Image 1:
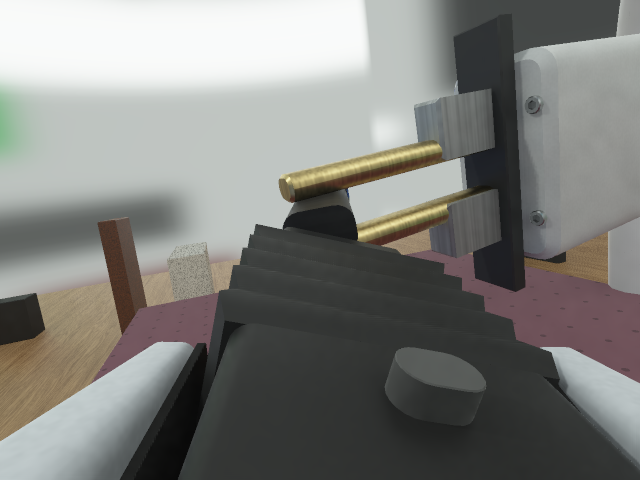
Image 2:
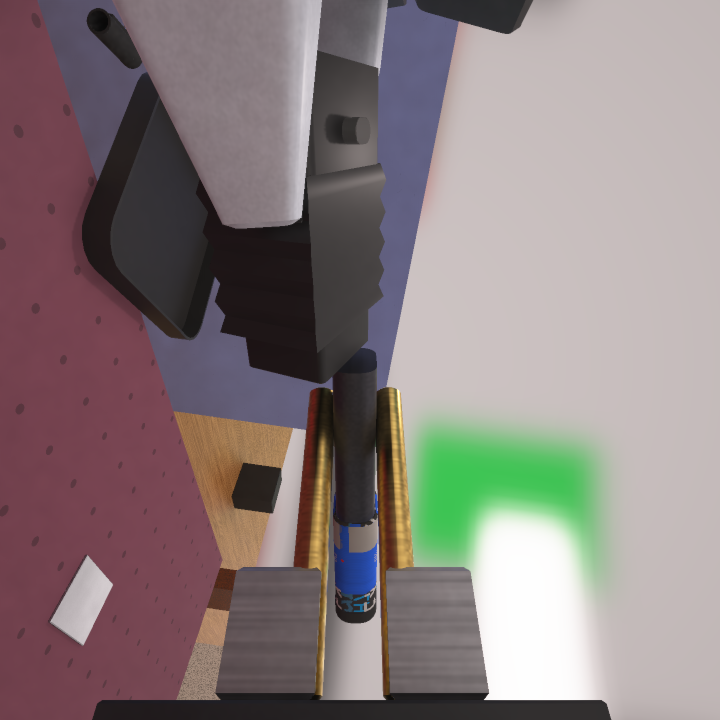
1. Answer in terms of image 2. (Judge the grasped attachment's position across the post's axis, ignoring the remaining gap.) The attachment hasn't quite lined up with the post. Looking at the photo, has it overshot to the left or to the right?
It has overshot to the left.
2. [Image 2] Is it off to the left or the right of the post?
left
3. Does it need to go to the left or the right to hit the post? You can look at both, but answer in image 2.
right
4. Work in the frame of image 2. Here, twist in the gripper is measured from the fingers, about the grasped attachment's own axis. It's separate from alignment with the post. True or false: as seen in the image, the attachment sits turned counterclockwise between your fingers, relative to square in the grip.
False
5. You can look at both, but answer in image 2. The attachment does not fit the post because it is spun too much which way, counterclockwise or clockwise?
clockwise
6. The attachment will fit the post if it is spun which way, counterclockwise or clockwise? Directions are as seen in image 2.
counterclockwise
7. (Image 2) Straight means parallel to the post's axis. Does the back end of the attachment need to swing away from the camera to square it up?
Yes
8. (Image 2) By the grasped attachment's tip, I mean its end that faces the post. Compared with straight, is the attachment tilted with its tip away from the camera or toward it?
It's tilted with its tip away from the camera.
